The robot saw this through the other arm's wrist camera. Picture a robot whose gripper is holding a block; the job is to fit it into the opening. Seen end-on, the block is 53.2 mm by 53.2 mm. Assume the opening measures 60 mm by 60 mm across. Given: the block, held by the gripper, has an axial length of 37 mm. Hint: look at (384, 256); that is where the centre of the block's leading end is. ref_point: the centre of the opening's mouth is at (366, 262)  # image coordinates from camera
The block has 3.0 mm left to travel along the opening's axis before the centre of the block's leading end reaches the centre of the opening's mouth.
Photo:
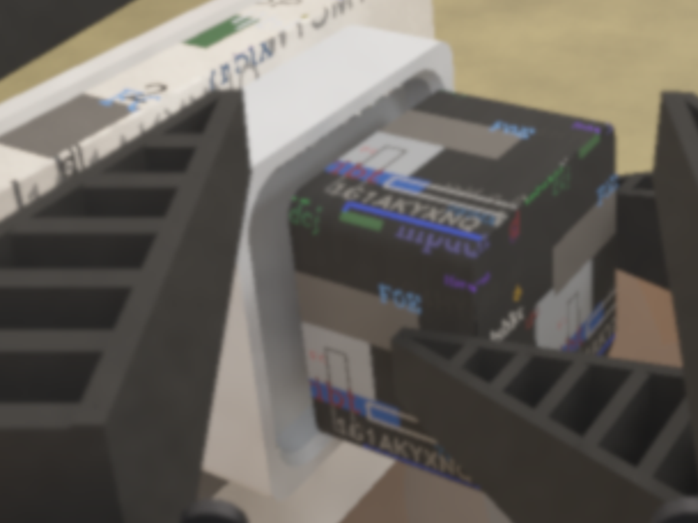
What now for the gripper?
It's lined up and straight, so slide it straight in.

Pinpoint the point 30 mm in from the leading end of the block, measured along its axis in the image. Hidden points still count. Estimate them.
(518, 294)

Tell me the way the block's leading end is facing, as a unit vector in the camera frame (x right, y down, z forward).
[-0.86, -0.19, 0.47]

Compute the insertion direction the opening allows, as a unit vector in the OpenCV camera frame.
[-0.87, -0.20, 0.46]

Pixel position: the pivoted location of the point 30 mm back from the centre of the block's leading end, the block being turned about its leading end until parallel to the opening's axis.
(519, 295)

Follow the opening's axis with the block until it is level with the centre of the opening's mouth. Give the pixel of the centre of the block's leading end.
(372, 252)

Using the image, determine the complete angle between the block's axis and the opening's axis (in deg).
1°
